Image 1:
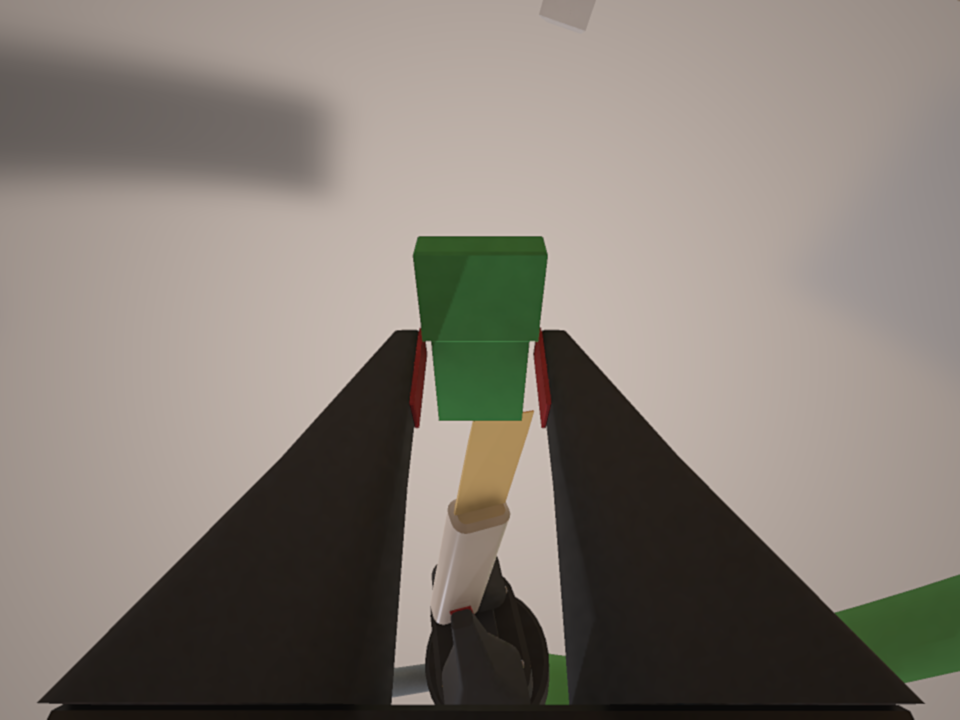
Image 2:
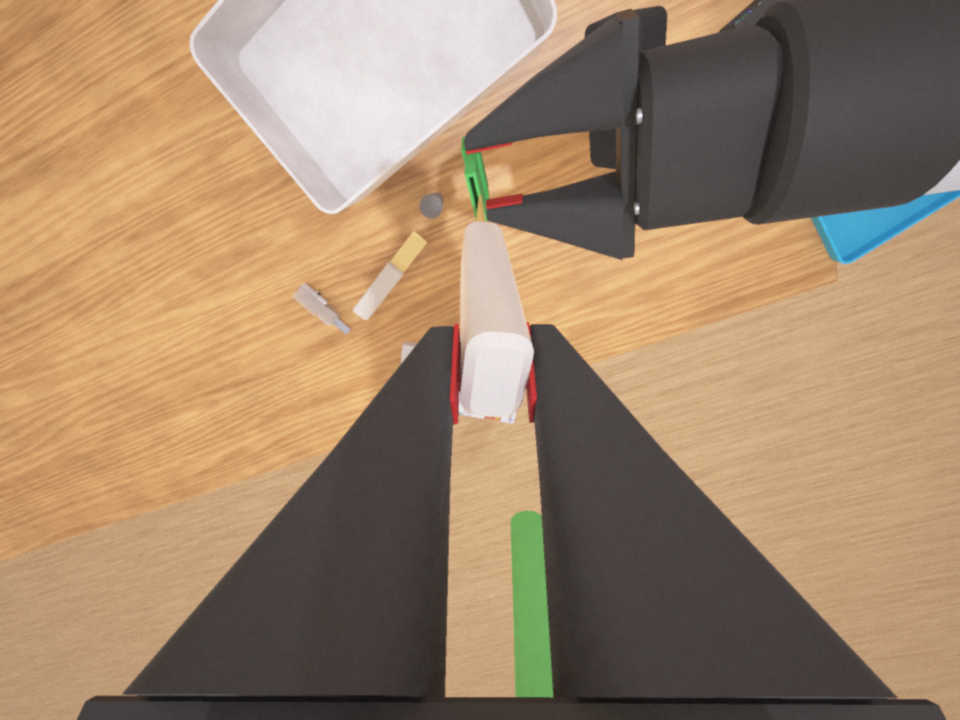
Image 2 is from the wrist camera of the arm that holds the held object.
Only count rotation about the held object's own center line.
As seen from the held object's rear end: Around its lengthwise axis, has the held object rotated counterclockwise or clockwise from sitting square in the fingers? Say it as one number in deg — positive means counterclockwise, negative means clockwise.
-9
